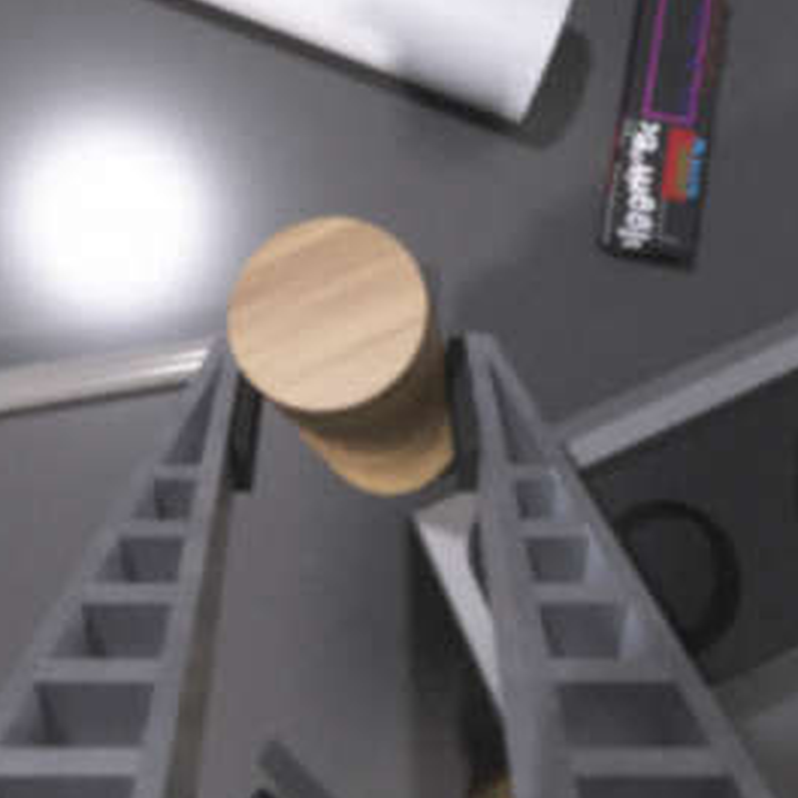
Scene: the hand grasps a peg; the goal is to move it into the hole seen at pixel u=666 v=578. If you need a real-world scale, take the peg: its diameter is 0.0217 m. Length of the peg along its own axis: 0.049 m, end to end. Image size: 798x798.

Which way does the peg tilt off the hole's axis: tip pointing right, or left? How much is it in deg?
10 degrees right
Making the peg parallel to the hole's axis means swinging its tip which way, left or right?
left
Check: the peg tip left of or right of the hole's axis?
left
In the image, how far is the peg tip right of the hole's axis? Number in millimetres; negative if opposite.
-41
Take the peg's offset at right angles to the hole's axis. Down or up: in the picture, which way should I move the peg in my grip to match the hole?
down
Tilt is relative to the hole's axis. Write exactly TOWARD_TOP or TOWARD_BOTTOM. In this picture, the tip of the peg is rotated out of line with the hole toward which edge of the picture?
TOWARD_BOTTOM
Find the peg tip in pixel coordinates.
x=389, y=418
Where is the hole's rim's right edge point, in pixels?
x=741, y=578
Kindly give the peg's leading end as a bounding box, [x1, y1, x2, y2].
[317, 348, 462, 493]
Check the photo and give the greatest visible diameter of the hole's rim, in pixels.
161
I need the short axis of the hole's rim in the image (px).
148
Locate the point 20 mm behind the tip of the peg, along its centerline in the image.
x=368, y=382
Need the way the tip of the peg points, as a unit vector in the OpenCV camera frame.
[0.17, 0.42, 0.89]
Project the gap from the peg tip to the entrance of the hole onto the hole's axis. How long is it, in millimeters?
3 mm
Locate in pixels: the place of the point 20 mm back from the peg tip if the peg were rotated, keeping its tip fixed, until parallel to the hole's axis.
x=395, y=417
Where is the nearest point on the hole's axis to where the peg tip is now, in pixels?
x=673, y=581
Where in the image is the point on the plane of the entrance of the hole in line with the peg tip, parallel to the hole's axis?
x=388, y=419
